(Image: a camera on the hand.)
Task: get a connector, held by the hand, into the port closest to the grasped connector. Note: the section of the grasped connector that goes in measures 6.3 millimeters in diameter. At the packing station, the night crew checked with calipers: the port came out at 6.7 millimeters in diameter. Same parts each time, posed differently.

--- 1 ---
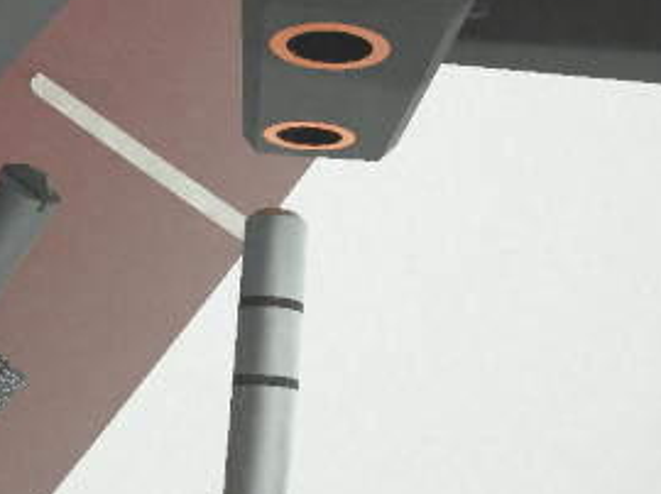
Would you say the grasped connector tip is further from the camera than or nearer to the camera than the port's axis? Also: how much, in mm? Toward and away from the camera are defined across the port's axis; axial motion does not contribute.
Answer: 2.7 mm further
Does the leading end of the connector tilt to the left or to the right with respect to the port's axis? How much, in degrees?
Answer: 0.1 degrees left
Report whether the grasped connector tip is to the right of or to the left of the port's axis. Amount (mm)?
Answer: 2.7 mm left

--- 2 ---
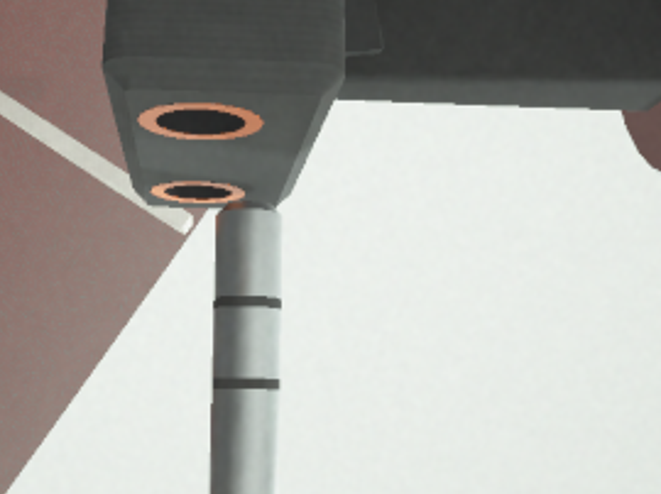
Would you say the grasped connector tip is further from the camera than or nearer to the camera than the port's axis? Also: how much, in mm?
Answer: 1.1 mm nearer
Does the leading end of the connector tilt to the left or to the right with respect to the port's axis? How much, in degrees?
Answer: 0.0 degrees
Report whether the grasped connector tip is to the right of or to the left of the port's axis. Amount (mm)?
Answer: 5.0 mm right

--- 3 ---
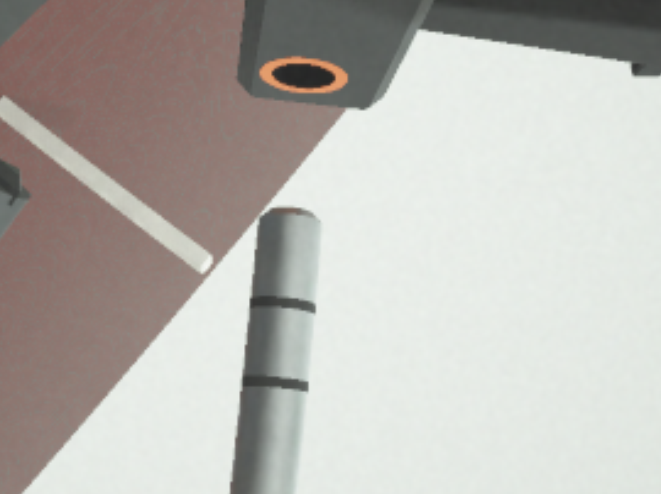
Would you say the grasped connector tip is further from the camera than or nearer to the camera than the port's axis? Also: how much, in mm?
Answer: 0.0 mm
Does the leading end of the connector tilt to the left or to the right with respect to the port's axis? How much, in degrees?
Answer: 0.0 degrees
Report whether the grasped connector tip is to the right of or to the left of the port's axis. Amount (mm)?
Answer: 0.1 mm left

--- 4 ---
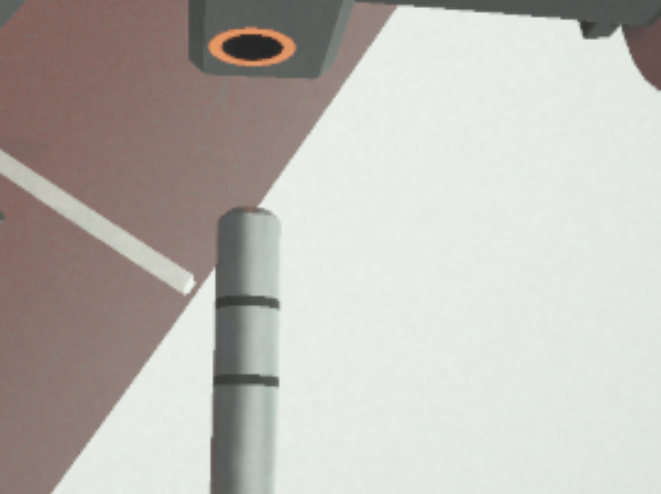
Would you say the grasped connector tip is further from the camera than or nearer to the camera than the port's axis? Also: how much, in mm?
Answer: 0.0 mm
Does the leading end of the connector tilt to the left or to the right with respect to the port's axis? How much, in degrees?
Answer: 0.0 degrees
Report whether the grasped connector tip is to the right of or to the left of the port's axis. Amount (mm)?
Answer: 0.0 mm

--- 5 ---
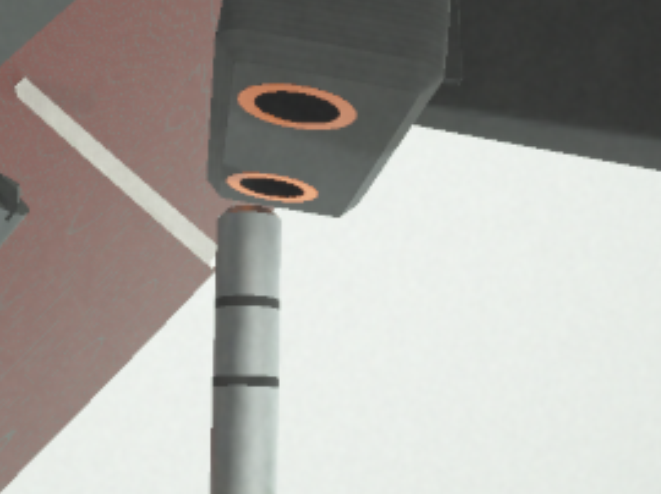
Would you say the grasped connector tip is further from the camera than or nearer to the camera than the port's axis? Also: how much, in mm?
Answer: 0.4 mm nearer
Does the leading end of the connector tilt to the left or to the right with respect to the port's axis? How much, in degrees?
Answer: 8.4 degrees left
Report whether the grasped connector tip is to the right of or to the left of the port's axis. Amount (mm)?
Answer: 1.8 mm left

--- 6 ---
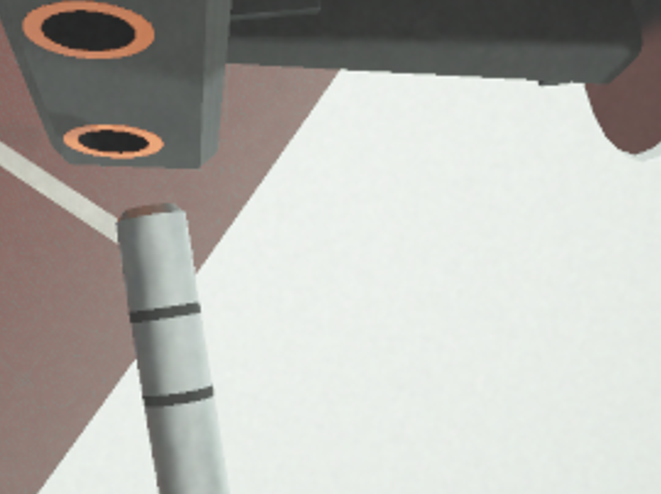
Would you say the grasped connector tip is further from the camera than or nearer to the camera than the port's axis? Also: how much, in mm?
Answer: 0.7 mm nearer
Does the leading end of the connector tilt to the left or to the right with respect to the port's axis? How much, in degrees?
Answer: 11.5 degrees left
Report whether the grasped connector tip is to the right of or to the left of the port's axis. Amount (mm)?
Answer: 3.6 mm right

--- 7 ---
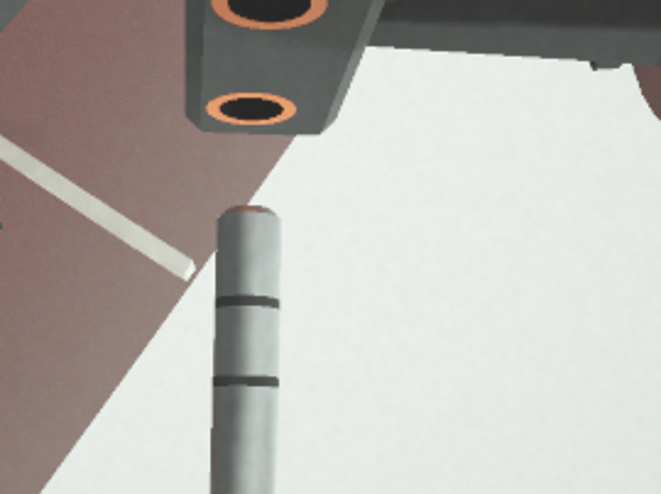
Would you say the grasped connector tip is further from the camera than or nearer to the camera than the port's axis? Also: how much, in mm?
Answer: 0.0 mm
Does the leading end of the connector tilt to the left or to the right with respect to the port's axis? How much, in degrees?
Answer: 0.0 degrees
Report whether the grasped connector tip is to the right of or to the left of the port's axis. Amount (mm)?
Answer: 0.0 mm
